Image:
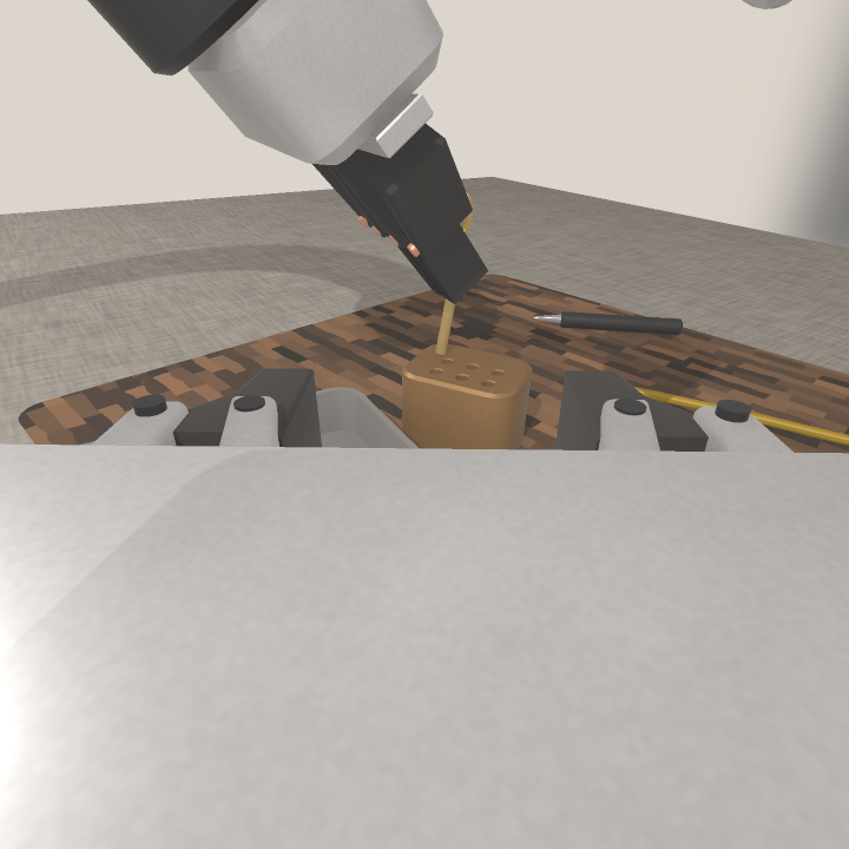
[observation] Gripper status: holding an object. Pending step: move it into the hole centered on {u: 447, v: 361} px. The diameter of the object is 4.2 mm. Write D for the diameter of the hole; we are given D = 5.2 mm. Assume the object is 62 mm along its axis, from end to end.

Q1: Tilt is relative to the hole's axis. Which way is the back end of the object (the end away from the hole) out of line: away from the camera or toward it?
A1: Away from the camera
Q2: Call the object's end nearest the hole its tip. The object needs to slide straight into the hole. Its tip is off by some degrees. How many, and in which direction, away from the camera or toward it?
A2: 4.8 degrees, toward the camera.
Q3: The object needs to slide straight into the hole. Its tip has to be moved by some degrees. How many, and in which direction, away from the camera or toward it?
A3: 4.8 degrees, away from the camera.
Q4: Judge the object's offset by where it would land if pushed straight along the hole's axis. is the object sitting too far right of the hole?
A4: no
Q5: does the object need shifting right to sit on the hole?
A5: yes
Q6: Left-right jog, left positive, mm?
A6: -3.3 mm
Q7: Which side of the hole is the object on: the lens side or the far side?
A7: the far side
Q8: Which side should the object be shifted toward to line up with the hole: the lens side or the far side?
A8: the lens side
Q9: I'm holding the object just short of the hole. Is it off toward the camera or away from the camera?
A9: It's off away from the camera.
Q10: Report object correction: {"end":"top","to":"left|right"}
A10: {"end":"top","to":"left"}
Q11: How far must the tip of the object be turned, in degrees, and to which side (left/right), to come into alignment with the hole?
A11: 8.1 degrees, right
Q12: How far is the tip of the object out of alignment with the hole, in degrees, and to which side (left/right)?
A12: 8.1 degrees, left
